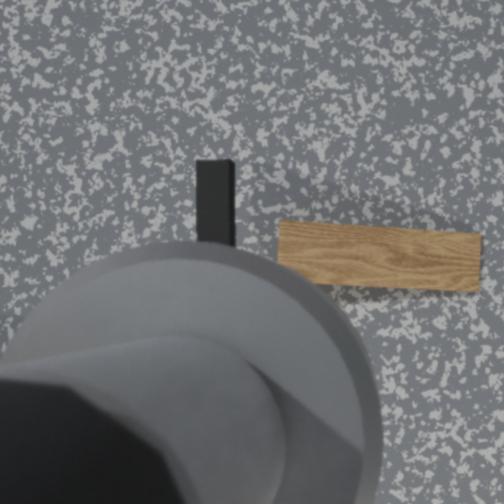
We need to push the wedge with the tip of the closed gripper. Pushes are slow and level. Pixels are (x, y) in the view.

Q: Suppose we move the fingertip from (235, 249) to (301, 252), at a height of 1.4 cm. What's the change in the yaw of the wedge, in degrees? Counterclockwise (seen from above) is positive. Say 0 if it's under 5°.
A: 0
